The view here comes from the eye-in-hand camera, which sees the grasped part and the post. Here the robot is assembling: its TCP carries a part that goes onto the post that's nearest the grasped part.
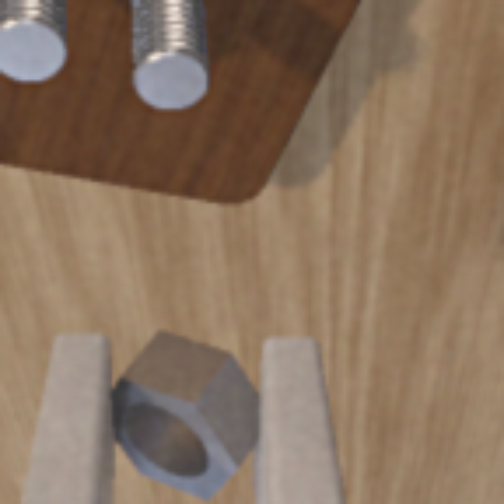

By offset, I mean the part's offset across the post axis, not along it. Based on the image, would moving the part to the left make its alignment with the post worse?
No
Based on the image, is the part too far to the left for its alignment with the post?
No
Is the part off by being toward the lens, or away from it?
Away from the lens, 2.5 mm.
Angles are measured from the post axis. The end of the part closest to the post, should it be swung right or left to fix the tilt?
It should be swung left.
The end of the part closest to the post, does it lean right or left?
It leans right.
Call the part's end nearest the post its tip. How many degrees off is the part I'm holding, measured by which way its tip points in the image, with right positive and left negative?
33.2°
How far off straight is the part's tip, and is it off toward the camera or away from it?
8.6°, away from the camera
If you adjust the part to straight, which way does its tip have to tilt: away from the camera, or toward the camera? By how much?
Toward the camera, 8.6 degrees
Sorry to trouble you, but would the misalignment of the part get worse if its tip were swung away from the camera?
Yes
